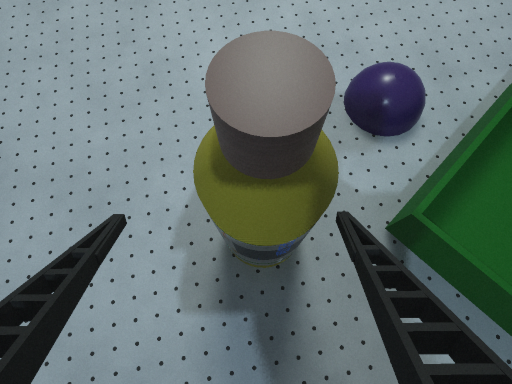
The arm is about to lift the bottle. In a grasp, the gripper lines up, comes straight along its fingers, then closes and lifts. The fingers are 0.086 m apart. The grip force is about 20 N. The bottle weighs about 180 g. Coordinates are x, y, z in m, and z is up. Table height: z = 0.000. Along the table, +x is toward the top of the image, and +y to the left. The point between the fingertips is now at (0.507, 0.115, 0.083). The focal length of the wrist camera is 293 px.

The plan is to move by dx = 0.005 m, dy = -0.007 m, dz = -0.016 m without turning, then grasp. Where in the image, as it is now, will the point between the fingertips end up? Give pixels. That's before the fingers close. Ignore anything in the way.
(248, 215)

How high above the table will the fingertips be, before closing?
0.067 m

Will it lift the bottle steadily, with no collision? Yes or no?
Yes

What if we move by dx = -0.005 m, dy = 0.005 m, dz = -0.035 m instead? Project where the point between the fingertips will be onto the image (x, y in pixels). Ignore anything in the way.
(228, 243)

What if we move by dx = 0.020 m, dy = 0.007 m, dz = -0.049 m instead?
(226, 205)

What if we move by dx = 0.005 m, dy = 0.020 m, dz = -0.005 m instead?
(186, 210)

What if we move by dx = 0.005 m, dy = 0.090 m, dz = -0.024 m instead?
(54, 220)
